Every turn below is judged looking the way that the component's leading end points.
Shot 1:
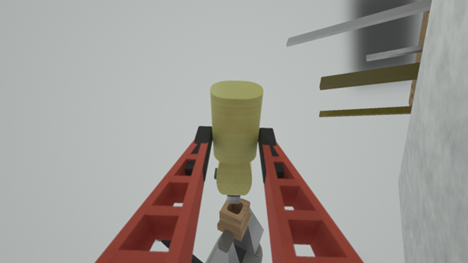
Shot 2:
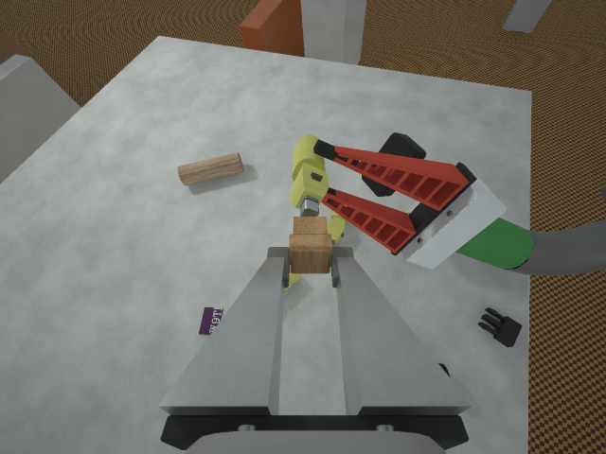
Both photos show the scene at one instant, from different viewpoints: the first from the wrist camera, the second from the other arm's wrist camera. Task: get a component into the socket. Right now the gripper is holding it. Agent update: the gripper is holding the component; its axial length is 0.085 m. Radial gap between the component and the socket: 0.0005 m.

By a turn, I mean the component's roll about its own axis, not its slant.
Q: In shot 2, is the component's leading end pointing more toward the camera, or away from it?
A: Toward

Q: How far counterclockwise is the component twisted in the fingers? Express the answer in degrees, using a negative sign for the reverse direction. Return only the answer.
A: 0
